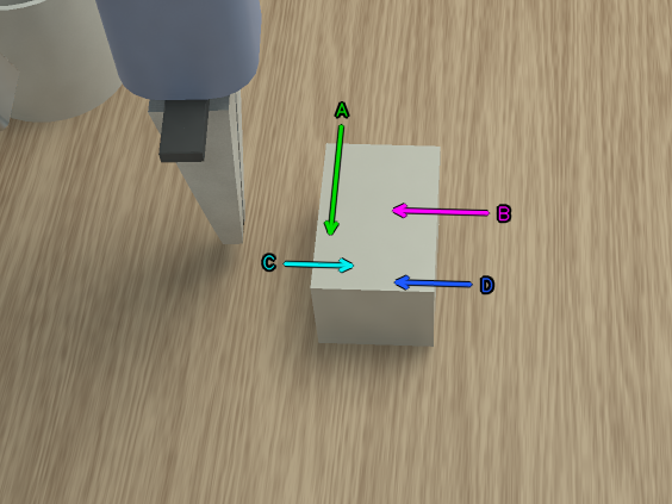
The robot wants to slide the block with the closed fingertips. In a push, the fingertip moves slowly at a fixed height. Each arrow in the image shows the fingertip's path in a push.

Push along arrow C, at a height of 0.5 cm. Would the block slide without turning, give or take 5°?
Yes.
